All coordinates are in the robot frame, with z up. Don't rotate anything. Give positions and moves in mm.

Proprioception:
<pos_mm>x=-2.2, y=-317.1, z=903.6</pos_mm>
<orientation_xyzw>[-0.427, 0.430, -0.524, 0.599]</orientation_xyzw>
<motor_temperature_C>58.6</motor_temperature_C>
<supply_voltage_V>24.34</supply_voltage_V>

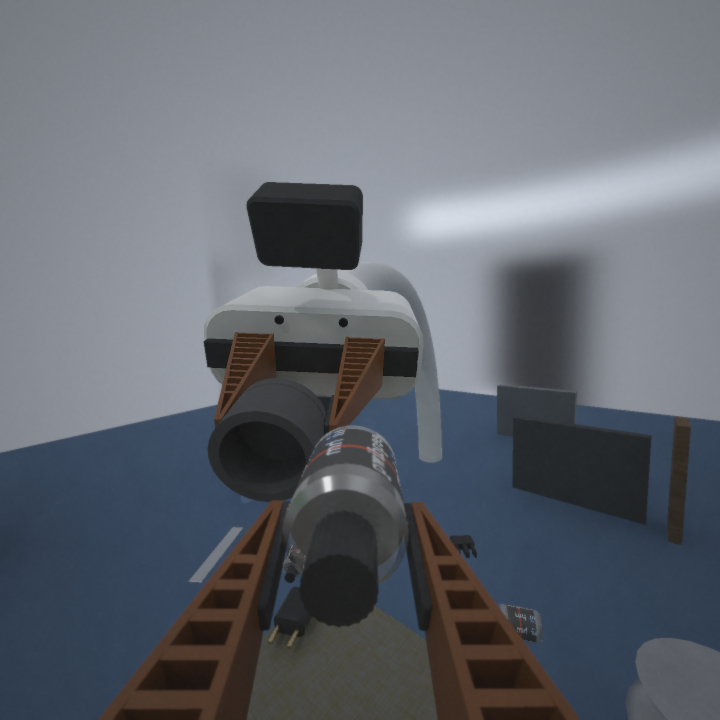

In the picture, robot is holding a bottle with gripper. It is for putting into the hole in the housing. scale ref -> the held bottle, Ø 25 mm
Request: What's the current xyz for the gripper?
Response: x=-2.2, y=-317.1, z=903.6
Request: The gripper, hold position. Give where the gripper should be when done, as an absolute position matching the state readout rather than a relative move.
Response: x=-2.2, y=-317.1, z=903.6
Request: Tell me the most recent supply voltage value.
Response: 24.34 V
